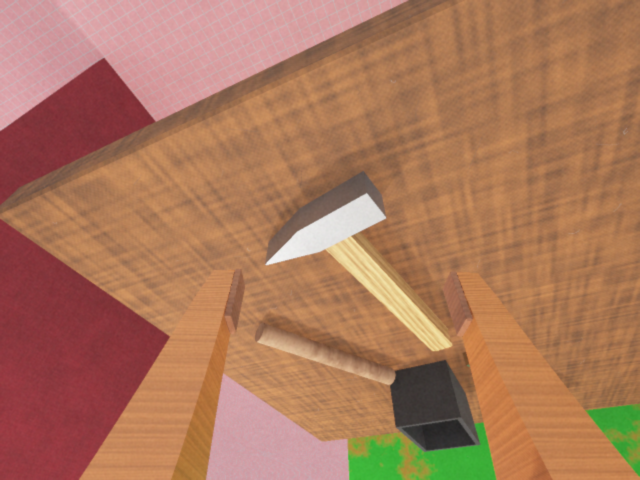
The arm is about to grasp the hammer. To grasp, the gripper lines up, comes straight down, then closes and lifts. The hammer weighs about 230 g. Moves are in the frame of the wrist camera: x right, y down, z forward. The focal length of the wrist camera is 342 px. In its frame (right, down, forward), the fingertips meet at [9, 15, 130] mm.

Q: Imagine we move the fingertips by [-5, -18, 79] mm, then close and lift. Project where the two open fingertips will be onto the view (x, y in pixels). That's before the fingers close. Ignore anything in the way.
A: [263, 233] and [389, 235]

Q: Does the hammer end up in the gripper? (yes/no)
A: yes
